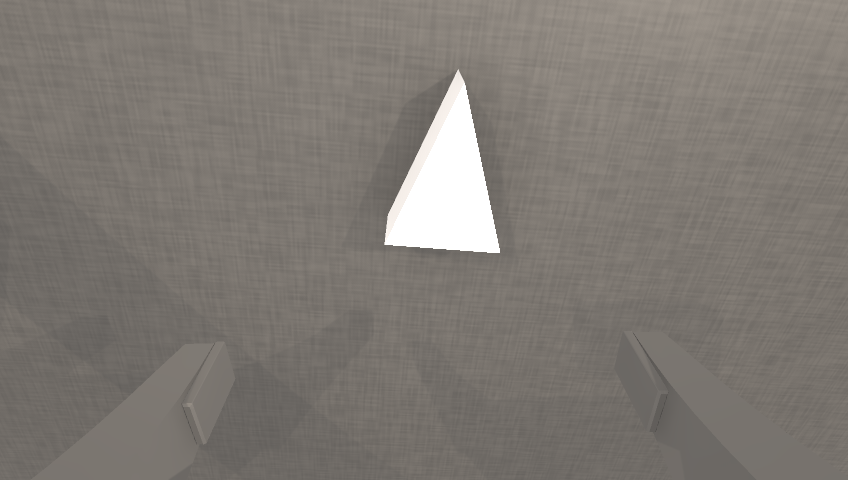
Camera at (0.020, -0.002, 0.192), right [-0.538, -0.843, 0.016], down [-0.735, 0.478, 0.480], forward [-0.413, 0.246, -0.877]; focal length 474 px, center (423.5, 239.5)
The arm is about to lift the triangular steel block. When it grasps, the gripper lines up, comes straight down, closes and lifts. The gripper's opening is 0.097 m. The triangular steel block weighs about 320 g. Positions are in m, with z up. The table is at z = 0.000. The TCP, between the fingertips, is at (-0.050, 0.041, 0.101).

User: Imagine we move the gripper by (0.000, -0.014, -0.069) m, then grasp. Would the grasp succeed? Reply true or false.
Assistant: false
